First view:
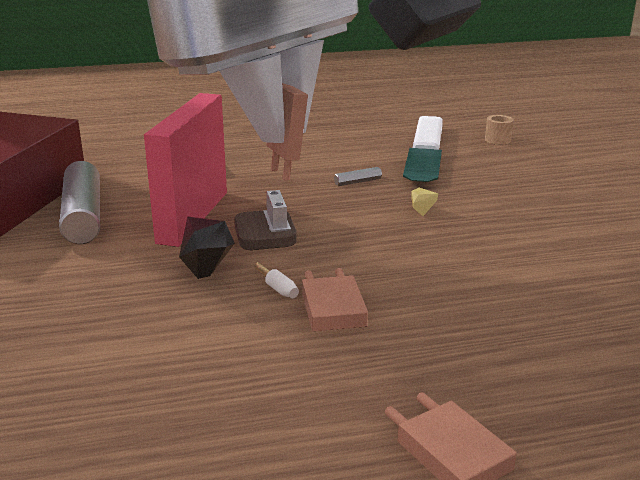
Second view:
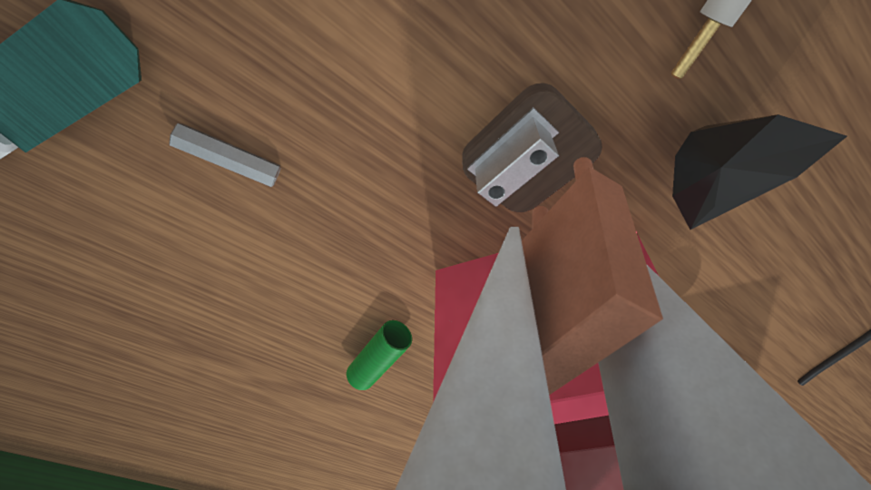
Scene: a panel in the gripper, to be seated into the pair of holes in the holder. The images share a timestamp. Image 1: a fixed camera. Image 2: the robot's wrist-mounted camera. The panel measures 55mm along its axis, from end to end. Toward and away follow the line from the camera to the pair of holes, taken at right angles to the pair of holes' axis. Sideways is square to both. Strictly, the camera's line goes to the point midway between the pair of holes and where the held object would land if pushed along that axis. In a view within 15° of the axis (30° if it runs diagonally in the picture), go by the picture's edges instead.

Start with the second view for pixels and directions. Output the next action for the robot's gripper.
Swing the panel's back end 7° right and 6° away from the camera, pivoting on its leading end. Twist it 14° clockwise, as seen from its back end. Shift the panel 11 mm left and 7 mm away from the camera. Then push it straight in.
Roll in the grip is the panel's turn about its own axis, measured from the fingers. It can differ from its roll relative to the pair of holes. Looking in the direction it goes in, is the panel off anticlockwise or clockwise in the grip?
clockwise
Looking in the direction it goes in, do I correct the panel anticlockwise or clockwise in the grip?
anticlockwise
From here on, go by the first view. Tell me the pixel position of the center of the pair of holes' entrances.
(276, 198)
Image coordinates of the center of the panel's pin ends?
(280, 175)
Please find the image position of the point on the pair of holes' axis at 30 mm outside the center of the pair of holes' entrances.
(275, 155)
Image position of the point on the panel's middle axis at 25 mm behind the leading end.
(284, 136)
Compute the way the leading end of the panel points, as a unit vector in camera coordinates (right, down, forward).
[-0.13, 0.92, 0.36]
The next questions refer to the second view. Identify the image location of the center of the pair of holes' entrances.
(516, 175)
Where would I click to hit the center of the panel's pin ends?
(560, 188)
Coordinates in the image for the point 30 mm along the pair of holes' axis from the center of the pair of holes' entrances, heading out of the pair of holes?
(530, 236)
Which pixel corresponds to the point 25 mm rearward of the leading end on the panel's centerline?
(566, 246)
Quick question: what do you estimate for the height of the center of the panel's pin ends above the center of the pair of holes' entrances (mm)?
22 mm
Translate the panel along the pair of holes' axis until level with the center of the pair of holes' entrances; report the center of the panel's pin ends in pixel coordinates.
(546, 148)
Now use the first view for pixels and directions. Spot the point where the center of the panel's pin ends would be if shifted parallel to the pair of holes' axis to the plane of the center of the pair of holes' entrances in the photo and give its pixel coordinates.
(280, 206)
